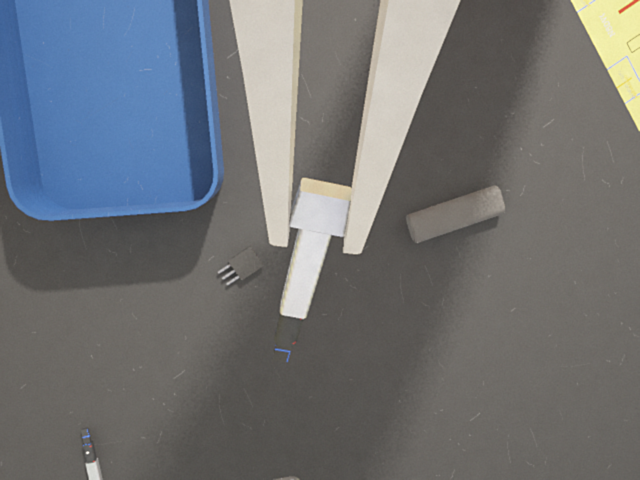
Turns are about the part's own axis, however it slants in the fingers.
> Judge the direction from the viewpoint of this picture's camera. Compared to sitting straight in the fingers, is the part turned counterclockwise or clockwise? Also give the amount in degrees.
0°
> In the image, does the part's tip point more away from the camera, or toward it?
Away
